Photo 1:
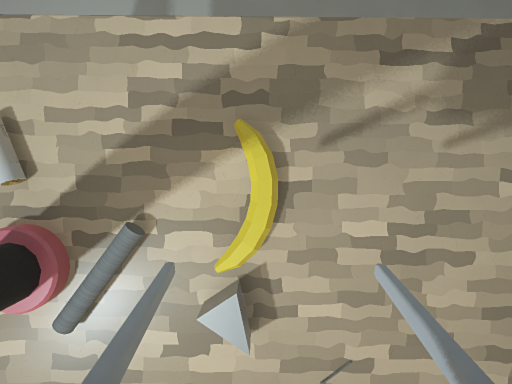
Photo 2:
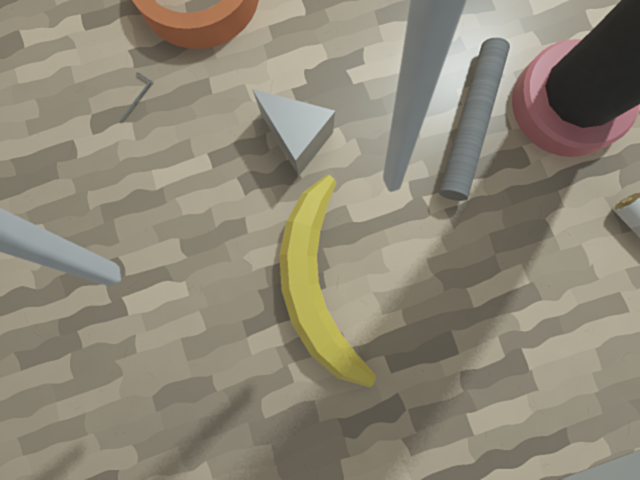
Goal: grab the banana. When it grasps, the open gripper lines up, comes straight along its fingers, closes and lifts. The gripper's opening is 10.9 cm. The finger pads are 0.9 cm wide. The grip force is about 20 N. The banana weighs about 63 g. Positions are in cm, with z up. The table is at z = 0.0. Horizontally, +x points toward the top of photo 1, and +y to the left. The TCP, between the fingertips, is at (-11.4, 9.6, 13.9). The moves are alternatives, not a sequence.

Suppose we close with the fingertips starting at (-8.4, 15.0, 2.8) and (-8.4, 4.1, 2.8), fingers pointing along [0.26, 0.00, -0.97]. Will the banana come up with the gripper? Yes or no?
No

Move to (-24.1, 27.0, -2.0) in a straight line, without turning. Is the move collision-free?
No.

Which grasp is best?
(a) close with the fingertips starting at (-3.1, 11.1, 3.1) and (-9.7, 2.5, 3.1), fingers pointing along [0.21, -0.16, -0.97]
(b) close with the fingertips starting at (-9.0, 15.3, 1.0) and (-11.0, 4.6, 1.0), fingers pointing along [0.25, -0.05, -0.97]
(b)

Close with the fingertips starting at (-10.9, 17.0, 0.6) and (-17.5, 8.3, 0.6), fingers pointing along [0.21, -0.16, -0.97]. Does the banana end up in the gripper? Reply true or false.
true
